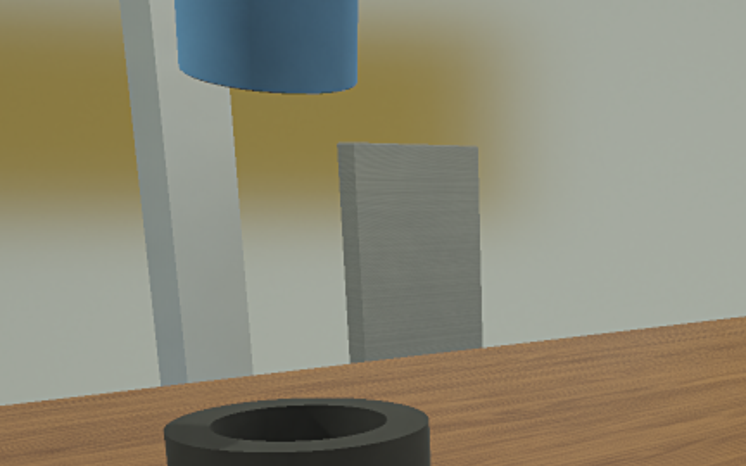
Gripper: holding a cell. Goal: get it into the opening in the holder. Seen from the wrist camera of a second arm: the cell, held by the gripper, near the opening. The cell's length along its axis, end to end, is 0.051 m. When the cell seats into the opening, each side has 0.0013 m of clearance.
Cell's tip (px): (269, 75)
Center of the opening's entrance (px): (300, 422)
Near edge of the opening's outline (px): (301, 441)
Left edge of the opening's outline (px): (209, 426)
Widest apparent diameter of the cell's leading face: 178 px
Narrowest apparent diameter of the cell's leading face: 35 px
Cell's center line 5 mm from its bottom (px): (269, 41)
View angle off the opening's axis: 78 degrees
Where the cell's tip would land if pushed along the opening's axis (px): (295, 421)
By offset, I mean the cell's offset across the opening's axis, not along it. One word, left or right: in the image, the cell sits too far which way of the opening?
left
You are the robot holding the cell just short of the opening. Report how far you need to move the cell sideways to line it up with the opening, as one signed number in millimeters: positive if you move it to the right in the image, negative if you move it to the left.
+0.8 mm
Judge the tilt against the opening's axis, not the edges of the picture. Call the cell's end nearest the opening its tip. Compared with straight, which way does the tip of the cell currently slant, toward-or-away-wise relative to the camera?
Away from the camera
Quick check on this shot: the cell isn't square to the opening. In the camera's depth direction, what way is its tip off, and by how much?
Away from the camera, 15°
